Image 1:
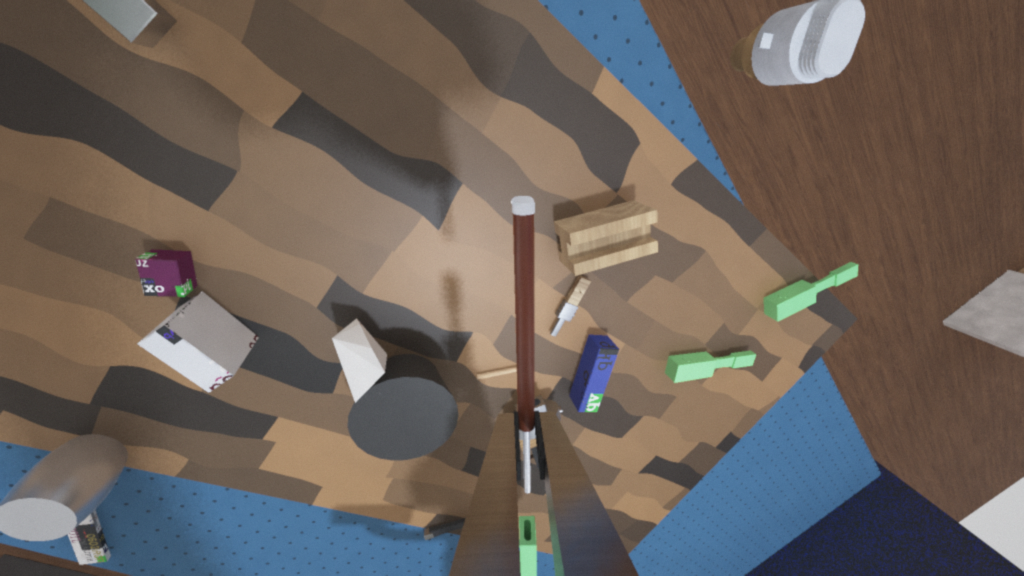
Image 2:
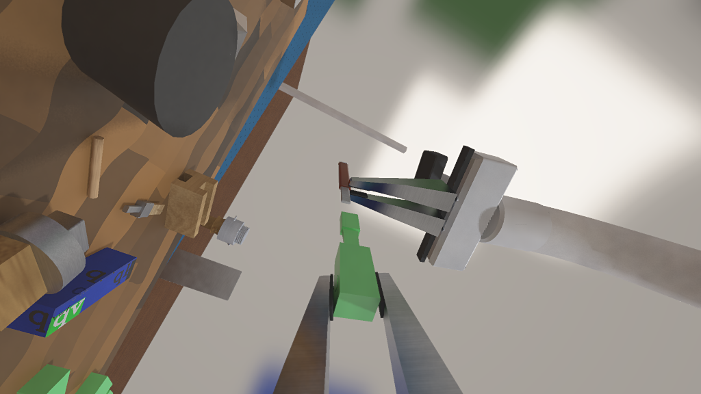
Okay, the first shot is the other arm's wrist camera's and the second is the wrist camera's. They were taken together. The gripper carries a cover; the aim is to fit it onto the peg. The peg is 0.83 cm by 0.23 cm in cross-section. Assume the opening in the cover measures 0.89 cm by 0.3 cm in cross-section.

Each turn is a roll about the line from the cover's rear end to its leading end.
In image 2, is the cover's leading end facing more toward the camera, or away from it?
away
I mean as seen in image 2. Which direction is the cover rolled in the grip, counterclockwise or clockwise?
clockwise
